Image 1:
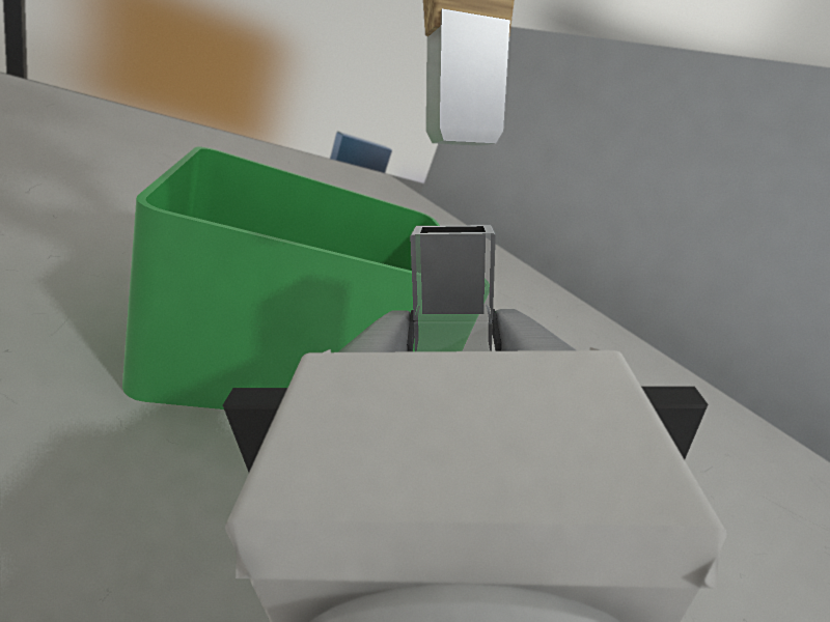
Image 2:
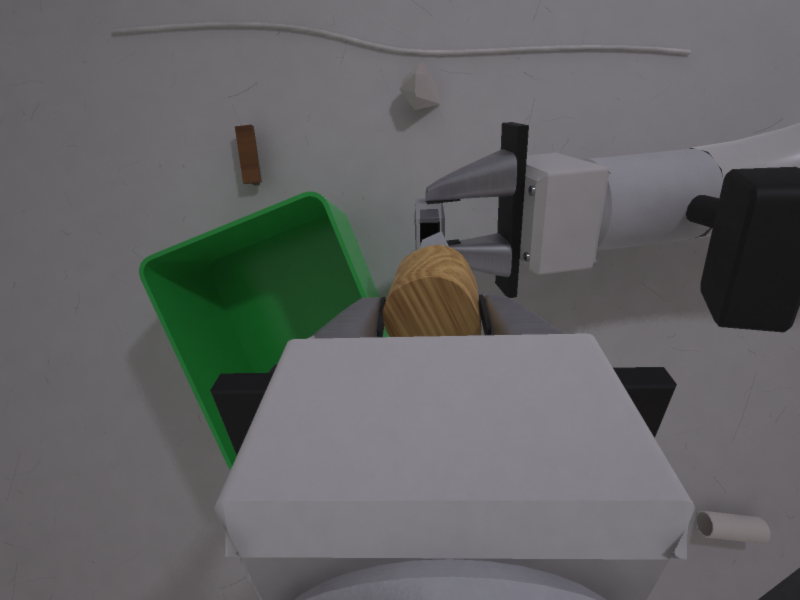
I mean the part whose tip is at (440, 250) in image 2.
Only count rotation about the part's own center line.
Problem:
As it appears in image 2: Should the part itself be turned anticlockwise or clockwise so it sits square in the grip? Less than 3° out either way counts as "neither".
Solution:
Clockwise
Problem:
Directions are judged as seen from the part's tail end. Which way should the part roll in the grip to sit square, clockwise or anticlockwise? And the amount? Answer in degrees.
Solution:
Clockwise, 25°
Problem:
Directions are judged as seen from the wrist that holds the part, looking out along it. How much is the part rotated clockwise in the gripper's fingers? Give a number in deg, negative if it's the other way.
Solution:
-25
